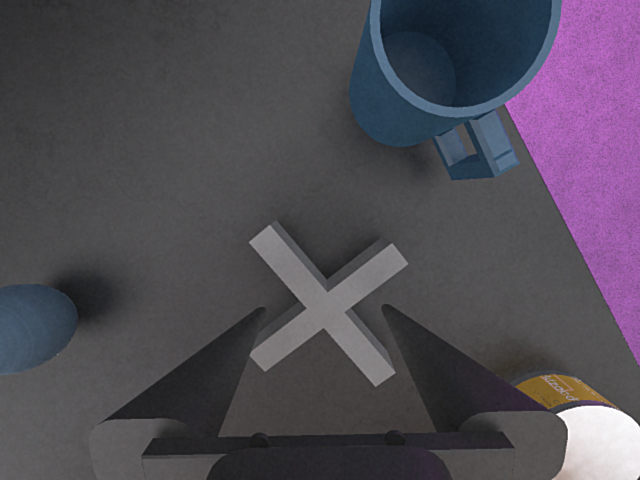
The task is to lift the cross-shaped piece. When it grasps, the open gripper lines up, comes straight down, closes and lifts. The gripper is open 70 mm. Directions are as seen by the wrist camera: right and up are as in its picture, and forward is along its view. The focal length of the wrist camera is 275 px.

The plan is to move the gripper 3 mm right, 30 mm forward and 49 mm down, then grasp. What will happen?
A finger hits the cross-shaped piece on the way in.

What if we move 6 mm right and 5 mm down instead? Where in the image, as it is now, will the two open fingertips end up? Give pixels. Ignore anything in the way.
(276, 319) and (391, 316)

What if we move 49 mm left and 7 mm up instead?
(186, 298) and (300, 295)

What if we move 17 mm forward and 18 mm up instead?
(271, 276) and (375, 274)

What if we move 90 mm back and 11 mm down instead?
(206, 431) and (453, 426)

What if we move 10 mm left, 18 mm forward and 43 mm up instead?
(257, 240) and (360, 238)

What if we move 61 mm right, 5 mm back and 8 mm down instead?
(368, 325) and (486, 322)

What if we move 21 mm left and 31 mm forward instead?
(245, 299) and (342, 297)

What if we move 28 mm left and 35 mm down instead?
(220, 368) and (335, 365)
